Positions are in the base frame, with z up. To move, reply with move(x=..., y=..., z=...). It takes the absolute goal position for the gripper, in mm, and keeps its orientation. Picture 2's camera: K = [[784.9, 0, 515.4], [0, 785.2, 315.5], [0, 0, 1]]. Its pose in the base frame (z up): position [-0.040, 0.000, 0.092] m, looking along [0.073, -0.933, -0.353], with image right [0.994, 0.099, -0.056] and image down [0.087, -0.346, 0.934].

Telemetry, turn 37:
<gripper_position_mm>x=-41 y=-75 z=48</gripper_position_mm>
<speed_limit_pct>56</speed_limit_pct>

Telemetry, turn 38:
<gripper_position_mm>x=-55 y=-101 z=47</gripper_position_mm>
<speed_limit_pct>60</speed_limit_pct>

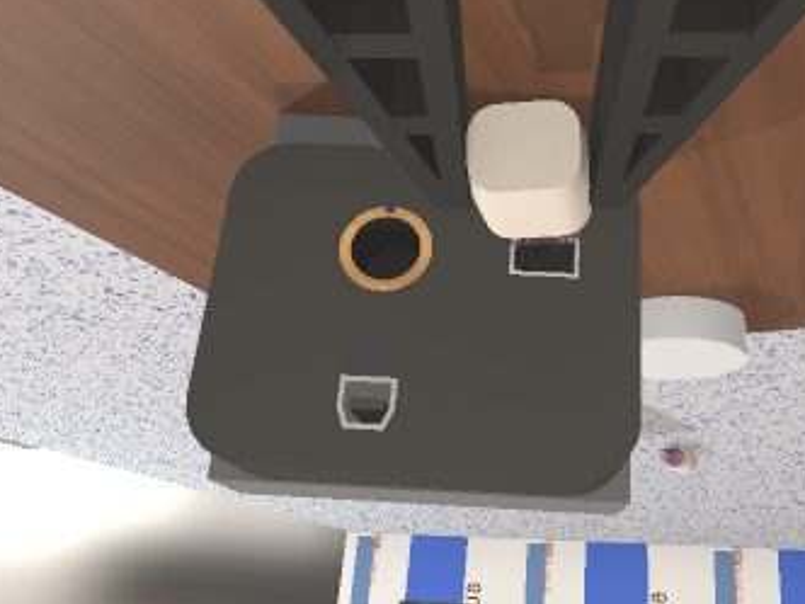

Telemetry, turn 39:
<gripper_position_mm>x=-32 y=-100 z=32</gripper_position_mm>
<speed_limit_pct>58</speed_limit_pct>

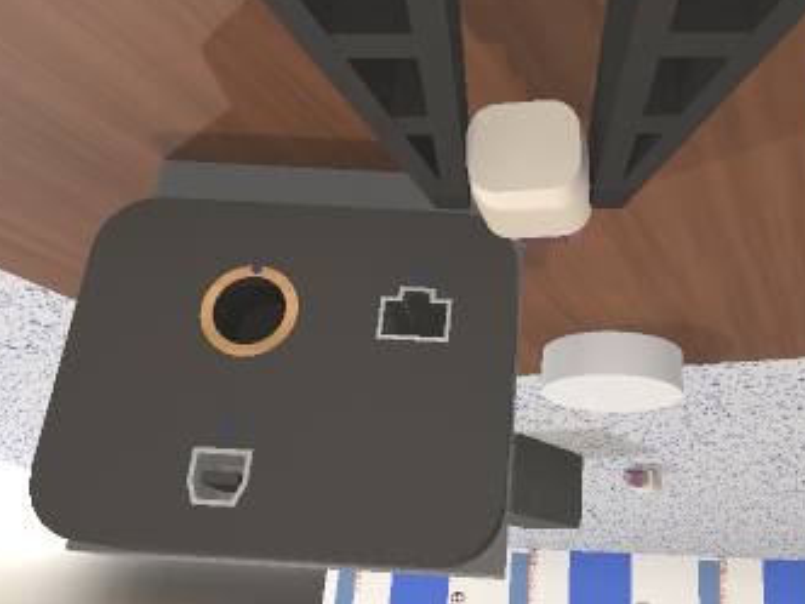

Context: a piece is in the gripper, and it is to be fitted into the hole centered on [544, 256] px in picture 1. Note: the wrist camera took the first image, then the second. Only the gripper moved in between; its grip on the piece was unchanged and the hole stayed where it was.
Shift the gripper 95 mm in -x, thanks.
move(x=-127, y=-100, z=32)

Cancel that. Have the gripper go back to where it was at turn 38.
move(x=-55, y=-101, z=47)

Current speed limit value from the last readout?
58%
